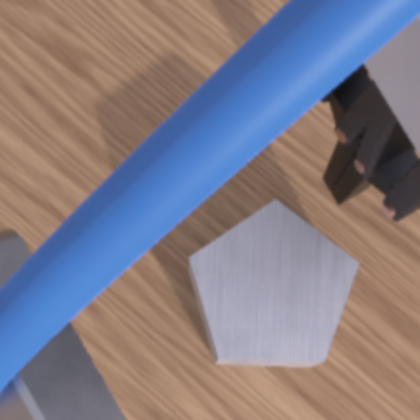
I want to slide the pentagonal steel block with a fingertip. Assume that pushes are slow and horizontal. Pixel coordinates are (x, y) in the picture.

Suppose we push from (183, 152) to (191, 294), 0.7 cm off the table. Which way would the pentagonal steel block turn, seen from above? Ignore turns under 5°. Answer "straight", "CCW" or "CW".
CCW
